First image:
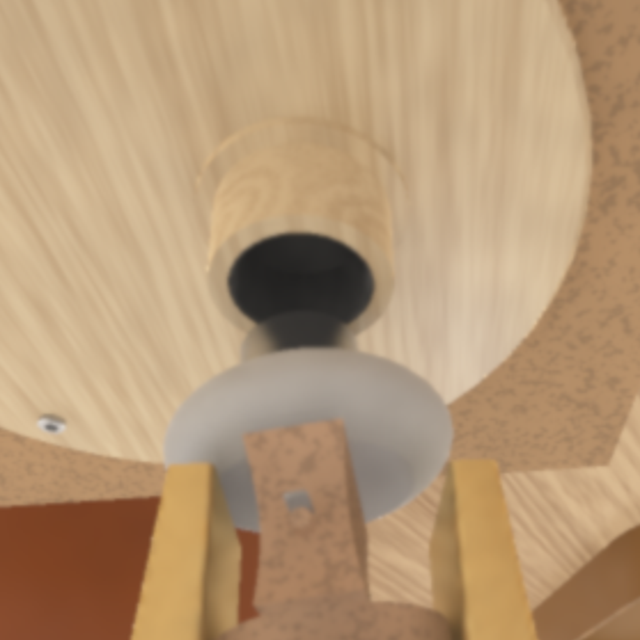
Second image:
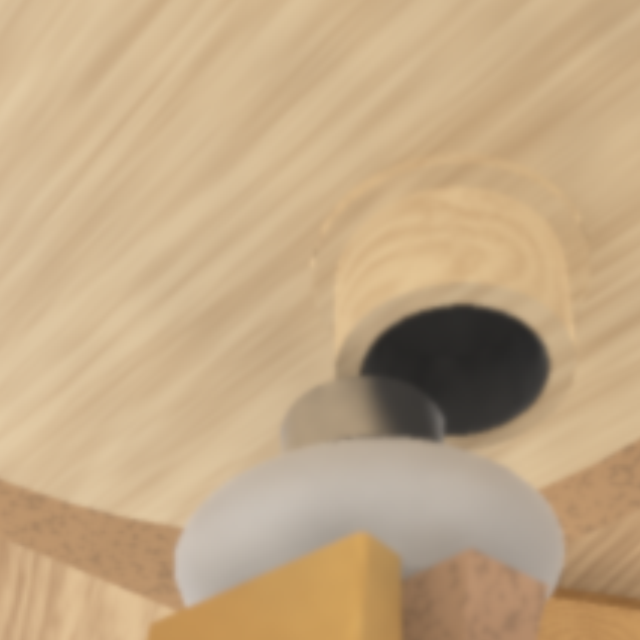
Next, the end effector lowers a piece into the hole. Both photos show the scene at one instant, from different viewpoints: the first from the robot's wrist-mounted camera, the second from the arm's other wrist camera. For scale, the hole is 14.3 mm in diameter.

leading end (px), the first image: (298, 348)
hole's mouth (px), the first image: (301, 288)
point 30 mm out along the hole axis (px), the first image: (297, 555)
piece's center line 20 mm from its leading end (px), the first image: (315, 505)
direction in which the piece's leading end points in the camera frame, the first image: [-0.11, -0.90, 0.42]
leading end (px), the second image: (361, 424)
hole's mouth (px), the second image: (454, 376)
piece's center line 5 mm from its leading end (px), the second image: (364, 476)
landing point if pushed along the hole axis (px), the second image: (361, 416)
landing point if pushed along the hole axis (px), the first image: (298, 343)
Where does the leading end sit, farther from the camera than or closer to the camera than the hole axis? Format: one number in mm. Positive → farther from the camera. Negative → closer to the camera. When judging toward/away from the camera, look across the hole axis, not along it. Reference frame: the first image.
9
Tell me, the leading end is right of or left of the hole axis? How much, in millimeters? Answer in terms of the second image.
8 mm left
